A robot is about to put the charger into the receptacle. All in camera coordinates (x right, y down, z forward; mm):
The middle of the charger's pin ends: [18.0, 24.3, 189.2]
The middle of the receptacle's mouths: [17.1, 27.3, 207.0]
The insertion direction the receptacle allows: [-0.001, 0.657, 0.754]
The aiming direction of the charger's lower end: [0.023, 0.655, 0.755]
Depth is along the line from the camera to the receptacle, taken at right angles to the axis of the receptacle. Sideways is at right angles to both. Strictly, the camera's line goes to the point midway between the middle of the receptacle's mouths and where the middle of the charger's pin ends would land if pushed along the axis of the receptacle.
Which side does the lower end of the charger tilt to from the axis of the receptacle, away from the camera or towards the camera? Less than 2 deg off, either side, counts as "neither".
neither
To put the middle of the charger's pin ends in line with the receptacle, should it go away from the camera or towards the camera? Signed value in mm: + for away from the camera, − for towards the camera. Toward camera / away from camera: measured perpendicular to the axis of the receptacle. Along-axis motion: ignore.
9.1
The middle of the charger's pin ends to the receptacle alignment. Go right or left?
left
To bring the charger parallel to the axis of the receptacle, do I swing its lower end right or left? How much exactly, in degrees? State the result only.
left, 1 deg
